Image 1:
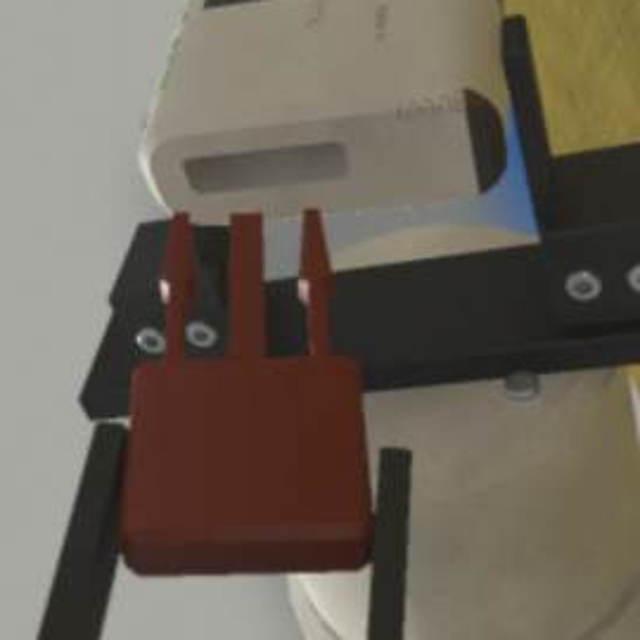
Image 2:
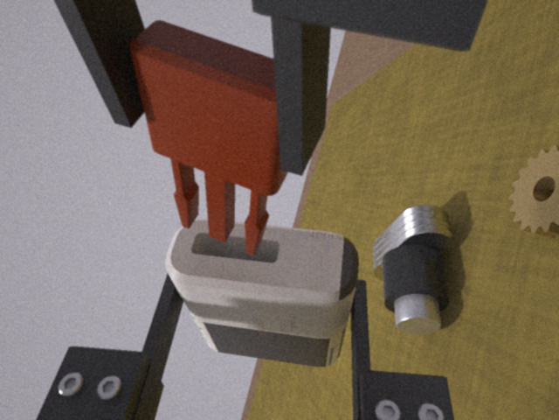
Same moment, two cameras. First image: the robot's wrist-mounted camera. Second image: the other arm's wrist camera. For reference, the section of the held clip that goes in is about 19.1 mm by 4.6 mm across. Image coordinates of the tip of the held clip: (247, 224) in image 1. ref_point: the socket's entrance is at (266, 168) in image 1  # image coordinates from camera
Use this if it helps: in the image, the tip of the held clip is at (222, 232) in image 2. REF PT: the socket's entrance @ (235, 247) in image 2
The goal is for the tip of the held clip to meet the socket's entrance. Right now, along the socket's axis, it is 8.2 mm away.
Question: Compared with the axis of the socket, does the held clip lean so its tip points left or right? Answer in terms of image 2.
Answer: Left

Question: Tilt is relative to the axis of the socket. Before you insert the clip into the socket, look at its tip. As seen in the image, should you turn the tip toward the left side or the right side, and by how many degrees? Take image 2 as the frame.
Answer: The right side, 7.4 degrees

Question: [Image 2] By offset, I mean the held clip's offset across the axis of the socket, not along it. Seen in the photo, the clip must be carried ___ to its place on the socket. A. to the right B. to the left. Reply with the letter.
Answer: A

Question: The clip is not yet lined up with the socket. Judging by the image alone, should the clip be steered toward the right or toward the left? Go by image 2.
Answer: Toward the right

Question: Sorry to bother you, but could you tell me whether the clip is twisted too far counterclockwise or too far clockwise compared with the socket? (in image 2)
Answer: Clockwise

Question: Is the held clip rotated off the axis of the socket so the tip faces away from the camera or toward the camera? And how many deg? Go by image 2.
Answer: Away, 3.9°

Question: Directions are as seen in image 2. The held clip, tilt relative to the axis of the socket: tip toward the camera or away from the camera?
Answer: Away

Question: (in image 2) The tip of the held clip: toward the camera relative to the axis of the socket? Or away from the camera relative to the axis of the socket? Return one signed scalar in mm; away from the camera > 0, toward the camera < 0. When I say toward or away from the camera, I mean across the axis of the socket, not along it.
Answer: -0.5

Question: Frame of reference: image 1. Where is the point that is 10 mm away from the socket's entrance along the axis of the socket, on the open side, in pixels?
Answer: (254, 225)

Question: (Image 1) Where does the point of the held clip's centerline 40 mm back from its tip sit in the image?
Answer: (247, 515)

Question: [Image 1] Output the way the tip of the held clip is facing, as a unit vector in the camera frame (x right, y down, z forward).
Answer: [-0.01, -0.70, 0.71]

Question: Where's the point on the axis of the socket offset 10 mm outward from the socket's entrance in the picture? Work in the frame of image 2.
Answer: (229, 223)

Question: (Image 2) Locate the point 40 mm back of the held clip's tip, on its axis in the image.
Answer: (218, 82)

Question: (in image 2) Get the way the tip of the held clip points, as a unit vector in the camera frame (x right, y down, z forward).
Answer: [-0.10, 0.56, 0.82]

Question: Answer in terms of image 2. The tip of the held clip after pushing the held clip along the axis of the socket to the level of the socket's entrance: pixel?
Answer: (227, 251)

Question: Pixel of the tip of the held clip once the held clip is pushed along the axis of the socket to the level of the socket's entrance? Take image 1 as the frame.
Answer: (256, 178)
